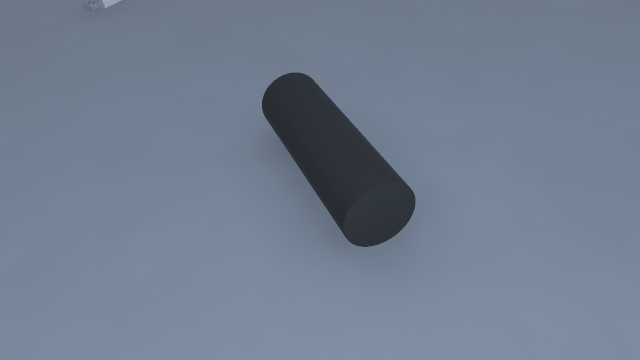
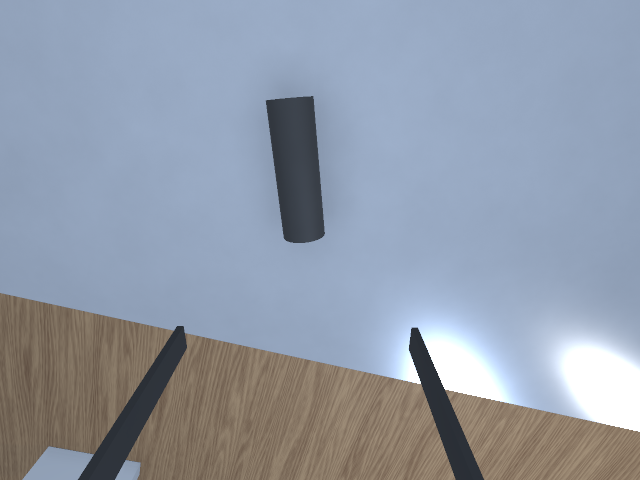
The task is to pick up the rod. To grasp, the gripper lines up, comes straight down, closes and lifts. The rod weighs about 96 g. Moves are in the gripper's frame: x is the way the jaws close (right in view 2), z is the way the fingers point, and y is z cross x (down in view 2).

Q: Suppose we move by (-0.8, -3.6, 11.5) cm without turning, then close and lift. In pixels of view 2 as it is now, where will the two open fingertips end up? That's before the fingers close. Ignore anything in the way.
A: (224, 201) and (367, 202)

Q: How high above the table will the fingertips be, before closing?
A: 3.9 cm

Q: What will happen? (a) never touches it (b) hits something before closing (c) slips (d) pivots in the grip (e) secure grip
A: a
